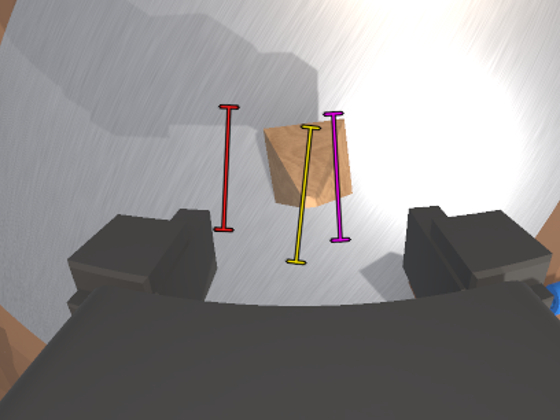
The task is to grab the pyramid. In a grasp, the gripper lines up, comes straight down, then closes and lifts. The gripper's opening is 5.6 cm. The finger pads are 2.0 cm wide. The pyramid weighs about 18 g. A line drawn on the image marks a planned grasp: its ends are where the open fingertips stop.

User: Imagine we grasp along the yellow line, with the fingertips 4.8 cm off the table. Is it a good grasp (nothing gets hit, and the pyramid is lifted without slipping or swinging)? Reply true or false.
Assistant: false
